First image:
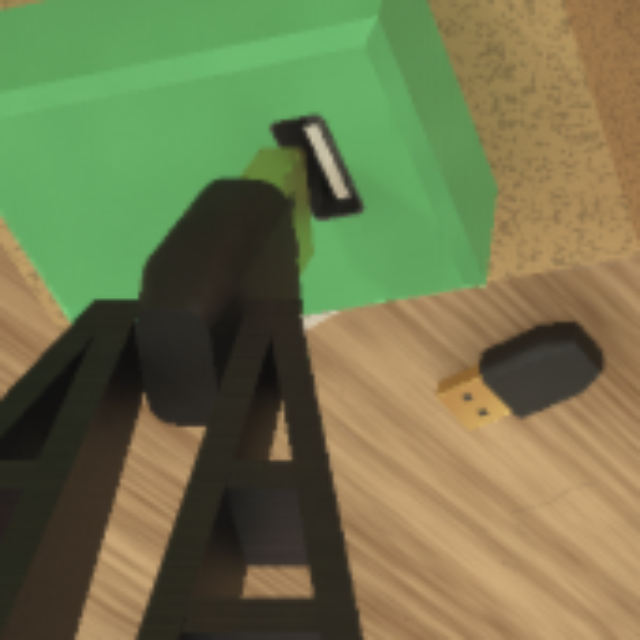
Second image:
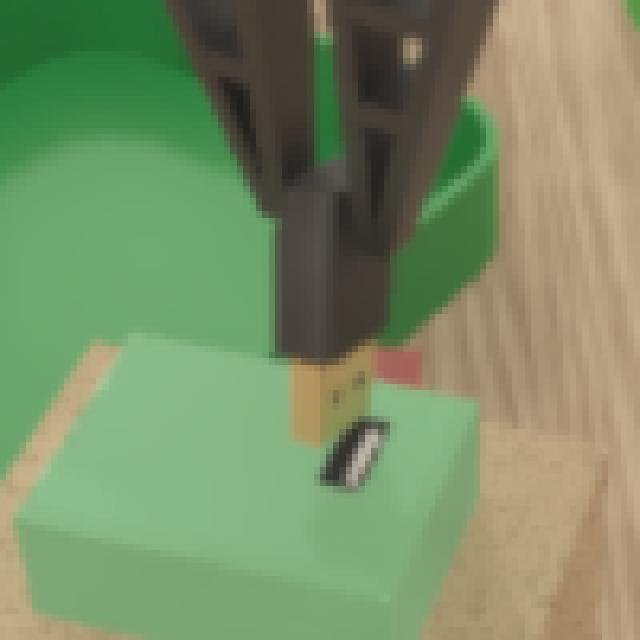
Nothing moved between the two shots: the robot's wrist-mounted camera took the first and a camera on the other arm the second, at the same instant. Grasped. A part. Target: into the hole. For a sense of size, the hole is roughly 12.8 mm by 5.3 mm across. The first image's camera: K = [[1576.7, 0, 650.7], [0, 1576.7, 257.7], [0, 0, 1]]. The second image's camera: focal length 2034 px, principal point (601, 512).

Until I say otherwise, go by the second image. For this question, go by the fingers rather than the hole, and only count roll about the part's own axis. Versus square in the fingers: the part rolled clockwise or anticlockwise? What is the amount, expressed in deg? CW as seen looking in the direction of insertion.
1° clockwise

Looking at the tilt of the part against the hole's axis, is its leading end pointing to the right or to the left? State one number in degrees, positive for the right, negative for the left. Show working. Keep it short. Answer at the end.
Leading end at (331, 425)
30 mm back along its center line: (334, 198)
If it were straight, that would be at (316, 231)
The difference has a component of 20.4 px to the right
At about 8.8 px/mm, that's 20.4 / 8.8 = 2.3 mm
Its tail end leans asin(2.3 / 30) = 4° that way, so its leading end points to the left
So: -4

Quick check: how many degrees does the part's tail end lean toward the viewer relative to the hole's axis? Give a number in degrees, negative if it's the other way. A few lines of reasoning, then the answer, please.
If it were straight, the part would be seen about 47° from end-on
It's seen about 61° from end-on
Its tail end leans 61 - 47 = 14° away from the viewer, so its leading end points toward the viewer
So: -14

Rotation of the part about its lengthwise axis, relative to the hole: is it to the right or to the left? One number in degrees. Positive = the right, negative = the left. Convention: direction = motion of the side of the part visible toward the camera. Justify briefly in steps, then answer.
Across its leading end, its midline runs from (316, 420) to (347, 430)
Matched to the hole, that would run from (314, 421) to (349, 428)
So it's rolled about 13° to the left
So: -13

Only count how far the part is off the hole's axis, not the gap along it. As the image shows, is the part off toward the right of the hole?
No

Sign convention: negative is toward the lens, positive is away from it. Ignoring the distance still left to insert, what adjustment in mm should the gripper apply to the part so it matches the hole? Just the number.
-0.8

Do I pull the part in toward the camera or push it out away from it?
Pull it in toward the camera, 0.8 mm.
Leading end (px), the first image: (288, 201)
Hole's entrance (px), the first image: (318, 168)
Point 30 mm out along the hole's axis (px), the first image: (265, 376)
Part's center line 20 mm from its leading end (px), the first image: (226, 294)
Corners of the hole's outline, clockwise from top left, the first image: (271, 125), (320, 115), (363, 210), (316, 219)
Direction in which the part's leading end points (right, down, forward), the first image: [0.08, -0.46, 0.89]
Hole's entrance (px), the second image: (354, 452)
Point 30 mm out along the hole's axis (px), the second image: (341, 263)
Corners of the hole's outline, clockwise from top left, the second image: (351, 414), (391, 423), (357, 491), (317, 482)
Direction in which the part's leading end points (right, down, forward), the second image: [-0.08, 0.85, 0.51]
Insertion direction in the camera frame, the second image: [-0.04, 0.70, 0.71]
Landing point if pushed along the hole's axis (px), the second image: (333, 449)
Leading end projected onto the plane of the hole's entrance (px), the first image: (295, 175)
